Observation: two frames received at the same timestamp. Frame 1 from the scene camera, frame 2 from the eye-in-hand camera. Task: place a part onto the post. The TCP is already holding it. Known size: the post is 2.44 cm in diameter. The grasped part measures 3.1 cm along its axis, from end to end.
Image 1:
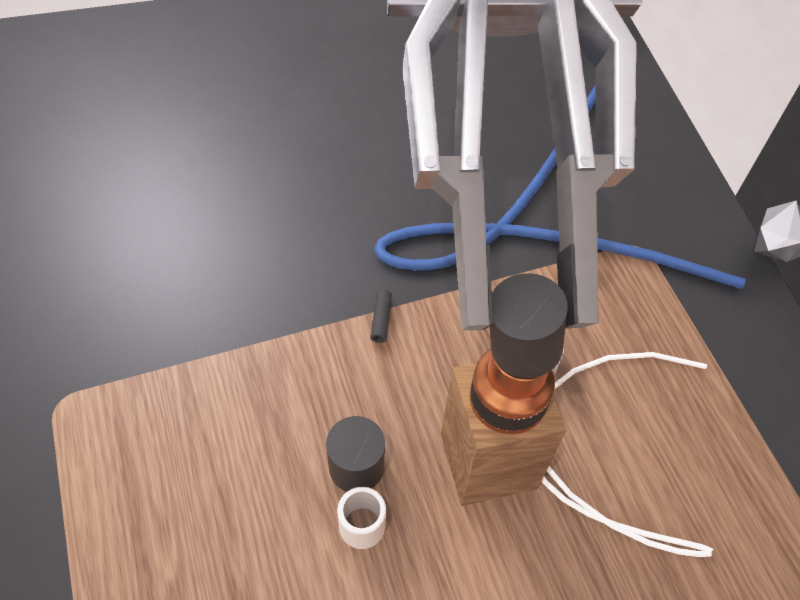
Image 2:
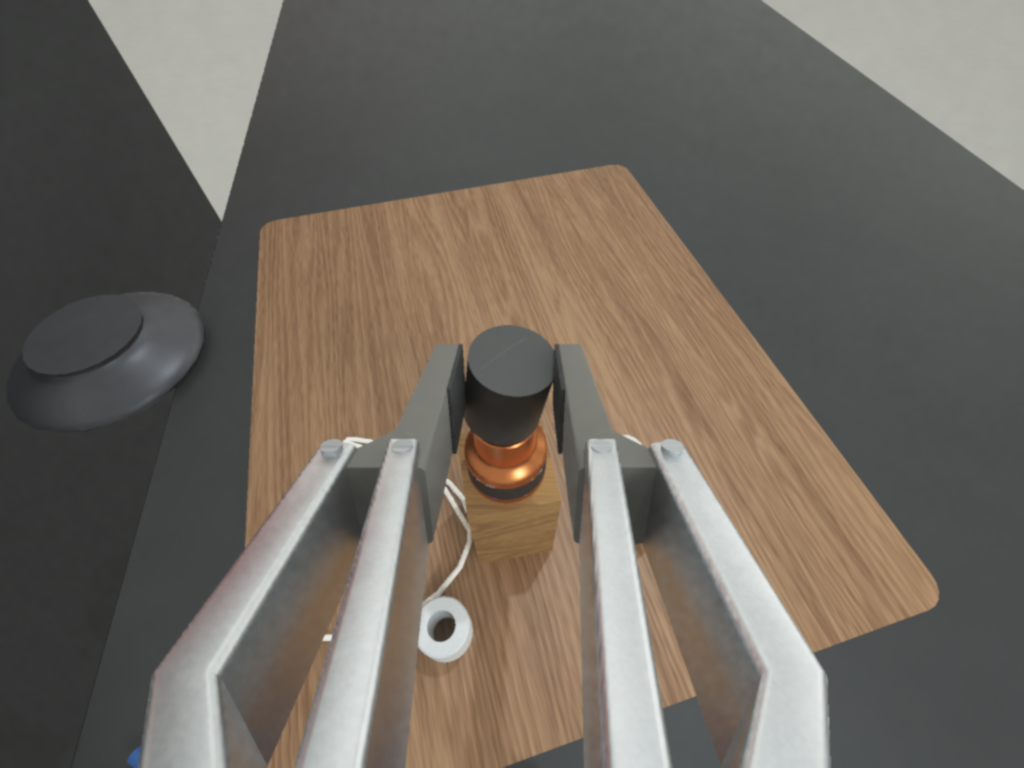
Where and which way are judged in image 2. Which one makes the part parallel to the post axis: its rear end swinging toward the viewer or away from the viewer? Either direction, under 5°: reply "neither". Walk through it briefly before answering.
Bottom at x=501, y=410
30 mm back along its center line: x=512, y=360
If it were straight, that would be at x=498, y=360
The difference has a component of 0.0 px away from the viewer
At about 2.51 px/mm, that's 0.0 / 2.51 = 0.0 mm
Its rear end leans asin(0.0 / 30) = 0° that way
So: neither
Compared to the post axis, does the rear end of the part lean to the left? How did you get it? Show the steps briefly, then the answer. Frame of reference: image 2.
Bottom at x=501, y=410
30 mm back along its center line: x=512, y=360
If it were straight, that would be at x=498, y=360
The difference has a component of 14.1 px to the right
At about 3.17 px/mm, that's 14.1 / 3.17 = 4.4 mm
Its rear end leans asin(4.4 / 30) = 8° that way, so its bottom points to the left
So: no
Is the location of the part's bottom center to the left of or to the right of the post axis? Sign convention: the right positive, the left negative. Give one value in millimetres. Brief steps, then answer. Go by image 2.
Bottom at x=501, y=410, post at x=504, y=419
Gap along the axis ≈ 6.2 mm
Pushed straight on, it lands at x=502, y=419
Its miss has a component of 1.7 px to the left
Scale that way ≈ 2.65 px/mm
Offset = 1.7 / 2.65 = 0.6 mm
So: -0.6
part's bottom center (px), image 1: x=526, y=346
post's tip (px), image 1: x=522, y=353
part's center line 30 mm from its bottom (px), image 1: x=527, y=307
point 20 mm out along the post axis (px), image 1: x=530, y=328
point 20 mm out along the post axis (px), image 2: x=502, y=389
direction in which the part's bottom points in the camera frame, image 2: [-0.15, 0.58, 0.80]
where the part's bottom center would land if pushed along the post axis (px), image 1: x=524, y=353
